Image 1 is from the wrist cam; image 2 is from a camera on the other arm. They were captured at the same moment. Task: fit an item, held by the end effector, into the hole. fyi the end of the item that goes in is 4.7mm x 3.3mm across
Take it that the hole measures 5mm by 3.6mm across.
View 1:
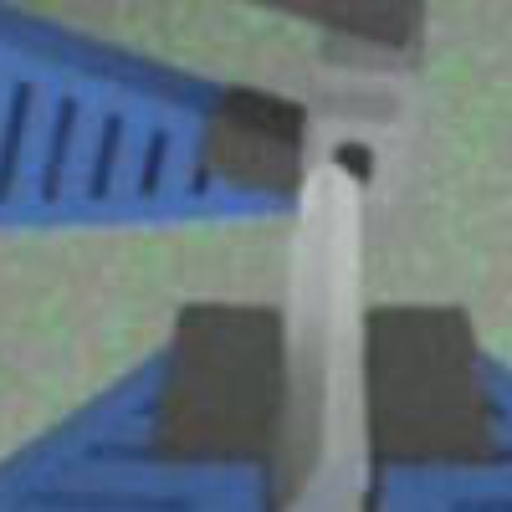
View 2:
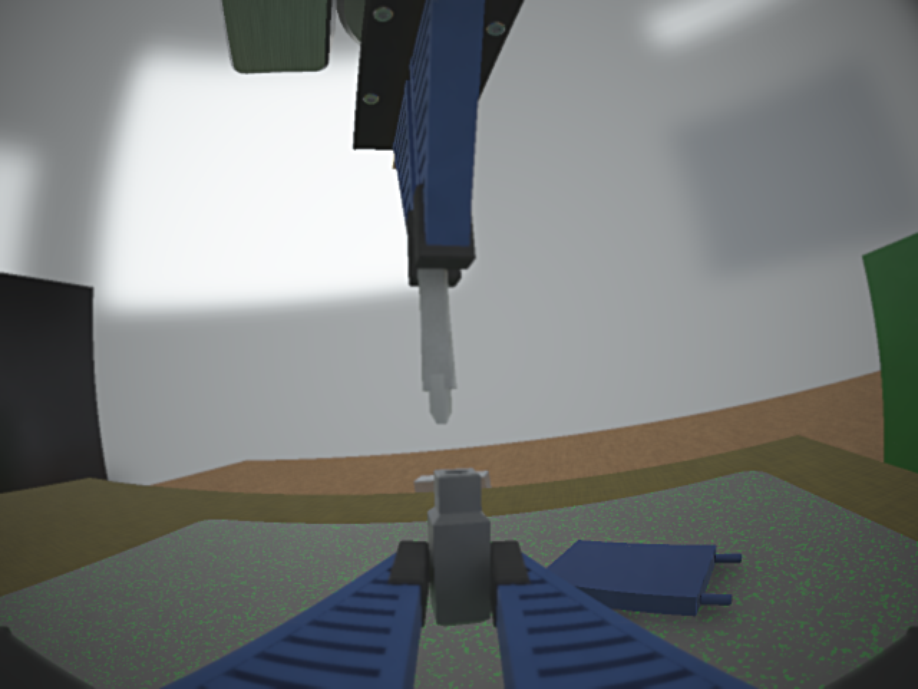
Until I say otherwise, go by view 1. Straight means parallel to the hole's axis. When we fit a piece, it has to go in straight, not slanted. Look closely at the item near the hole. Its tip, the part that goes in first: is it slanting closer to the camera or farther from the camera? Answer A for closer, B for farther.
B
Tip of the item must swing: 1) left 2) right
2
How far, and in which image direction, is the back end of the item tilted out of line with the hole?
5° to the right
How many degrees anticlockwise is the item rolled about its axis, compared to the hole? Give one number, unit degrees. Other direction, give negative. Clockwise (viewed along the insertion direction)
-24
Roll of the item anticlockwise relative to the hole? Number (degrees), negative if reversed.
-24
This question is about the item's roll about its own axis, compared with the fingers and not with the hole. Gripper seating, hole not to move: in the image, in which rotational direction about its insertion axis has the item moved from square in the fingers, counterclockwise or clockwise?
Clockwise
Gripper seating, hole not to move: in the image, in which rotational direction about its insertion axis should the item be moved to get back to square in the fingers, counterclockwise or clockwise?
Counterclockwise
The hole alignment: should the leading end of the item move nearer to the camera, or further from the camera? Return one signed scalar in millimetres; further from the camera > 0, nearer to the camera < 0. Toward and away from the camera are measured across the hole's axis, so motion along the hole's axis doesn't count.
+2.9
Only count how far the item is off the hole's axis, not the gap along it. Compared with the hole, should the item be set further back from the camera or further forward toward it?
Further back
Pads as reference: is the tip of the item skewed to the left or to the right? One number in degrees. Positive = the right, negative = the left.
0
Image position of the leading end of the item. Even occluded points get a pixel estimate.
(324, 178)
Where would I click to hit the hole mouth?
(352, 166)
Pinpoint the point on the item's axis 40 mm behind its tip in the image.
(322, 423)
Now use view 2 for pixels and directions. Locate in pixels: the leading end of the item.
(441, 424)
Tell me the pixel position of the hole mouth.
(456, 471)
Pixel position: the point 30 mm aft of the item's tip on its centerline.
(433, 283)
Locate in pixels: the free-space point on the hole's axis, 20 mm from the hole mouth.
(454, 376)
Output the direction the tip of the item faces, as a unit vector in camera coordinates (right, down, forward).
[0.07, 0.98, -0.19]
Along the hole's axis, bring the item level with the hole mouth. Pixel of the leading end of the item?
(443, 473)
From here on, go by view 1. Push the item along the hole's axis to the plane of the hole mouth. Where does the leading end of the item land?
(336, 133)
